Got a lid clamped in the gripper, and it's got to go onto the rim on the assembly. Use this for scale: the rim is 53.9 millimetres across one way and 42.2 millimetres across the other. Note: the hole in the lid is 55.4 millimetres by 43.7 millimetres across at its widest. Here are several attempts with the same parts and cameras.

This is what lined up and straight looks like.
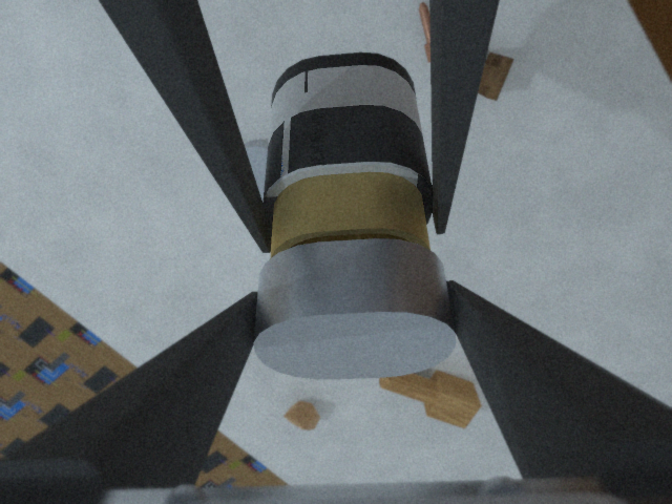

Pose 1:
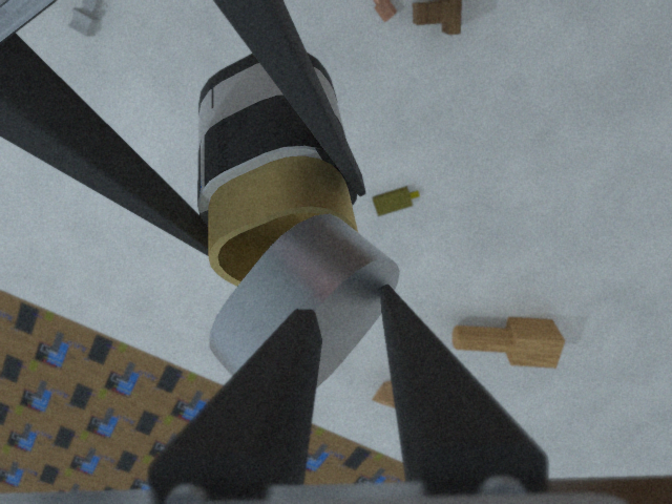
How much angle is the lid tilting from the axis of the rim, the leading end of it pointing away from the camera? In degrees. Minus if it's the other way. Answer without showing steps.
+2
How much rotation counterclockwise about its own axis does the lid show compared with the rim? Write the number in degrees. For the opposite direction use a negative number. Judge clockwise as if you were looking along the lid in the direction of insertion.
+5
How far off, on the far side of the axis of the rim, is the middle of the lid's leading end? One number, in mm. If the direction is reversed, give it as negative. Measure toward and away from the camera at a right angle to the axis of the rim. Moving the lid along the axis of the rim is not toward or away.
-3
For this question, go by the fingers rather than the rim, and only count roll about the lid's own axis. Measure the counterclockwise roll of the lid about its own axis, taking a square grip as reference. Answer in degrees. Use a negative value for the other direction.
+23
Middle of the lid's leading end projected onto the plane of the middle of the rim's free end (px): [279, 247]

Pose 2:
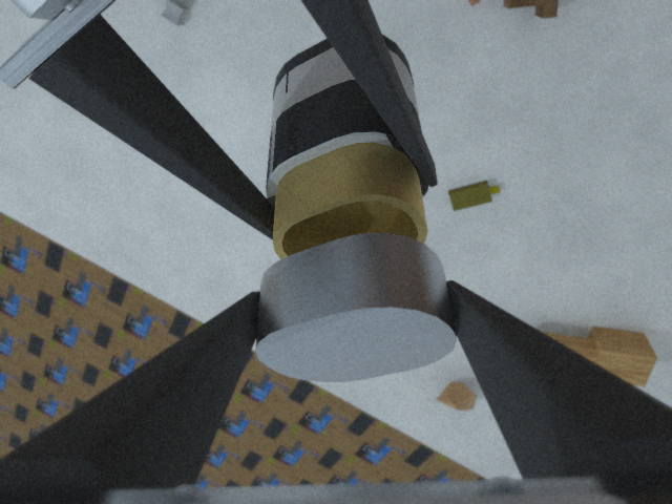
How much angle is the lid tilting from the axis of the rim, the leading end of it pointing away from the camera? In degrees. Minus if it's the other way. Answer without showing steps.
0
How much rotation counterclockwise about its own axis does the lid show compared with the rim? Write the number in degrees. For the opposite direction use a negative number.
0
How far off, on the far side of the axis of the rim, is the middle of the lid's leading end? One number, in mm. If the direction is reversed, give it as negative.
0
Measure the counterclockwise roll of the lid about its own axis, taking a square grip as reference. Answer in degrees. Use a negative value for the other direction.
+24
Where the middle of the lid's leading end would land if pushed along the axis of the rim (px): [349, 241]

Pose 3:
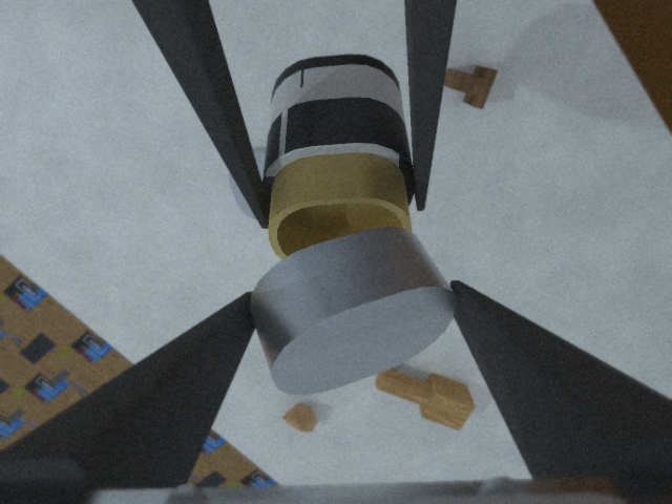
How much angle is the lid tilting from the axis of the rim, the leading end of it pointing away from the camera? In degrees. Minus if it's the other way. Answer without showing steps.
+1
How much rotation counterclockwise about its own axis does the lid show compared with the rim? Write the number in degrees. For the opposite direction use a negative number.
-7
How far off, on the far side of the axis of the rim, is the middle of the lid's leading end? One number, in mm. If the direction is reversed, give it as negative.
-8
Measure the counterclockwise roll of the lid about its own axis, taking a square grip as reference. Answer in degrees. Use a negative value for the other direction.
-7
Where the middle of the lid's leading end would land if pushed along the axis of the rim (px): [337, 223]

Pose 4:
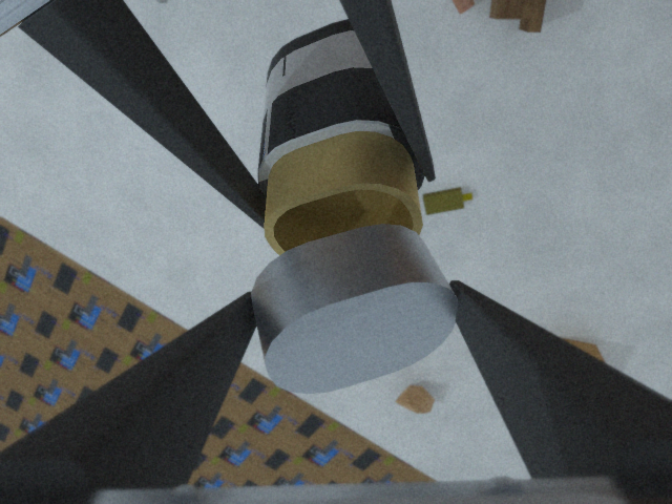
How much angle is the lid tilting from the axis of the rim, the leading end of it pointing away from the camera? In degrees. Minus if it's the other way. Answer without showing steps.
+8
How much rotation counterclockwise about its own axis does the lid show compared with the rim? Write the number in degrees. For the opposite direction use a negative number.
-18
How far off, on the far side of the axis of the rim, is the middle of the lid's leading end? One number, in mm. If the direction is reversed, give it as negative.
+6
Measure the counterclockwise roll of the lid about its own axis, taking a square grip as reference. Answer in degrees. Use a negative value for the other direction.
+1
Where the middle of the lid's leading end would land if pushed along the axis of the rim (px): [340, 241]

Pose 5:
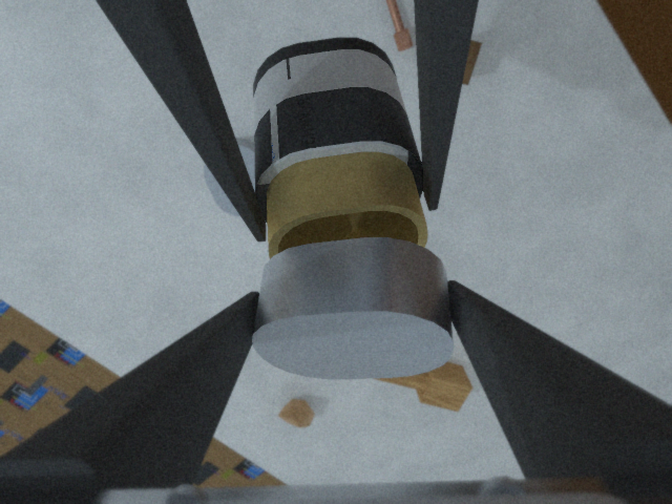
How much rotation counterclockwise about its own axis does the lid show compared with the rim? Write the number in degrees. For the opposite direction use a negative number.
+10
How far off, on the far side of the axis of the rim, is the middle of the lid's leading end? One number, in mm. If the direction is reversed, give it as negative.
+3
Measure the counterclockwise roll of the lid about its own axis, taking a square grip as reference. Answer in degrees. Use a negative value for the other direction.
+10
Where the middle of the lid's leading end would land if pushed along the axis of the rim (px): [349, 253]

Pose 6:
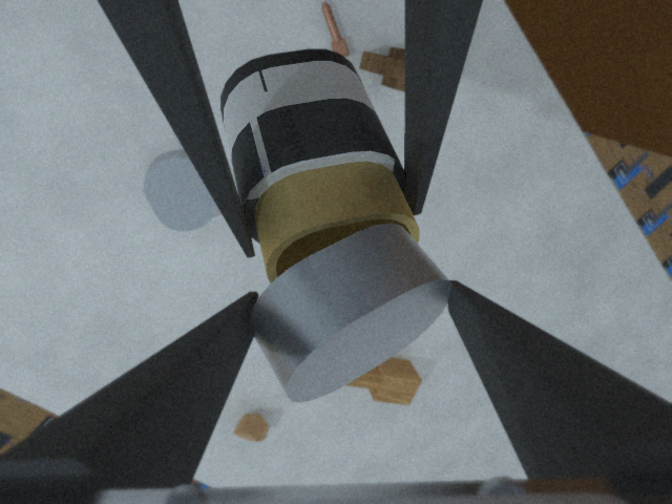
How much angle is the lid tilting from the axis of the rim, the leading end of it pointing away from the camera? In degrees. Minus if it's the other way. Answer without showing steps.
-3
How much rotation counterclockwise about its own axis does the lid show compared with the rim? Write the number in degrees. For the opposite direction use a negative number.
0
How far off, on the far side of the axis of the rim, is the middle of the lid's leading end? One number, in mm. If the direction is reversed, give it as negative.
-1
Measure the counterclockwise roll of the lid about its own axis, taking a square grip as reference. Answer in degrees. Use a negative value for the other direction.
-6
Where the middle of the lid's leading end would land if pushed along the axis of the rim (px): [325, 262]

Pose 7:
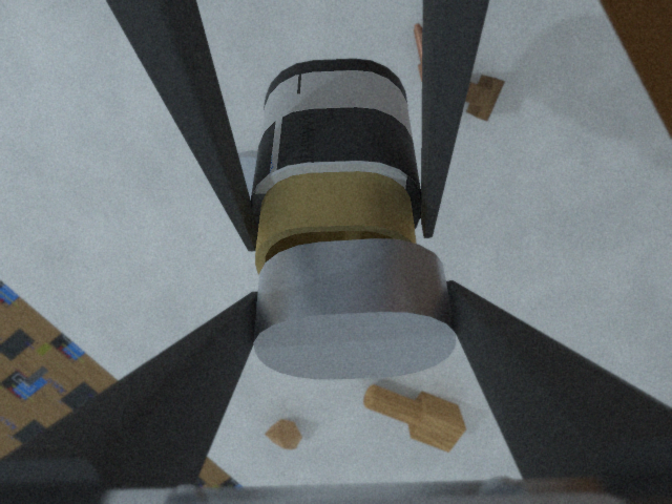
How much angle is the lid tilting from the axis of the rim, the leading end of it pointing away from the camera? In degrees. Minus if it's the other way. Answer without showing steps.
-3
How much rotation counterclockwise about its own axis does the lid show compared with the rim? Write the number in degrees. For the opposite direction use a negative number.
+2
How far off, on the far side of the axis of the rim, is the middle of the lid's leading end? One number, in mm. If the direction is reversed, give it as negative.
+2
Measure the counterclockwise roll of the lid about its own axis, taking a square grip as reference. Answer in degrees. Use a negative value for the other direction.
0
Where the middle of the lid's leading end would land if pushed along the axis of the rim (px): [351, 270]
